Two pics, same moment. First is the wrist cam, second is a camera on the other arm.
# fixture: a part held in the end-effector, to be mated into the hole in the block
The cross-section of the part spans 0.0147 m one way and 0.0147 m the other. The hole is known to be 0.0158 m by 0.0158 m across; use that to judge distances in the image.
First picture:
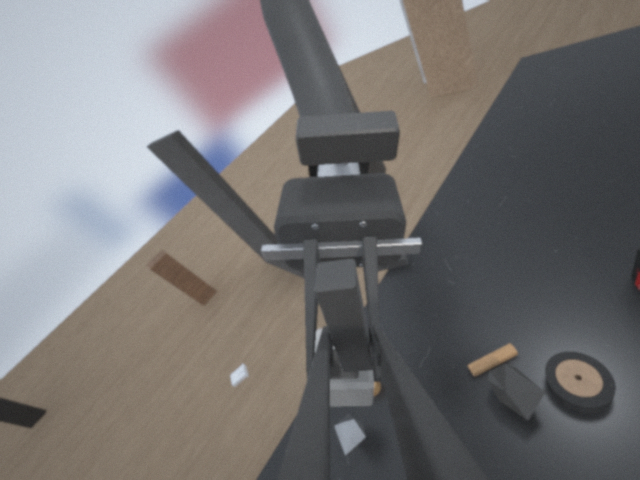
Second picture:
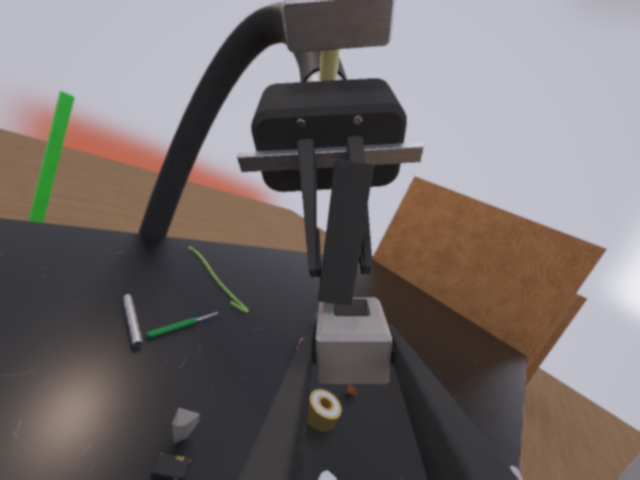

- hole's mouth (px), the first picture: (342, 363)
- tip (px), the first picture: (357, 356)
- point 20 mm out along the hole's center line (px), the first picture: (340, 340)
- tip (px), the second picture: (334, 295)
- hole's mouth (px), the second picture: (351, 307)
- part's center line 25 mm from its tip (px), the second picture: (342, 242)
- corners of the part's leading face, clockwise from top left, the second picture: (319, 286), (350, 290), (352, 306), (317, 301)
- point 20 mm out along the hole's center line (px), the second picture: (352, 265)
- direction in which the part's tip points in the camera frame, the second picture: [-0.13, 0.95, 0.27]
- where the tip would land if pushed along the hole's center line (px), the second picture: (334, 307)
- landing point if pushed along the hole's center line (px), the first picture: (357, 362)

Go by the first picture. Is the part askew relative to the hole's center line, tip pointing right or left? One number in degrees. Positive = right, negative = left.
7

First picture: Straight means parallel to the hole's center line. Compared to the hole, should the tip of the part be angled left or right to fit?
Left.

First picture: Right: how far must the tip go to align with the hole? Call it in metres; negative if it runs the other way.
-0.007

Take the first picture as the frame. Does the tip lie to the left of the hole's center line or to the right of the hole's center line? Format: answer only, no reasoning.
right

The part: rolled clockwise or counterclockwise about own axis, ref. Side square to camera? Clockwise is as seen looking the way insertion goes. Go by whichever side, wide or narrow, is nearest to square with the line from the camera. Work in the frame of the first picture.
clockwise
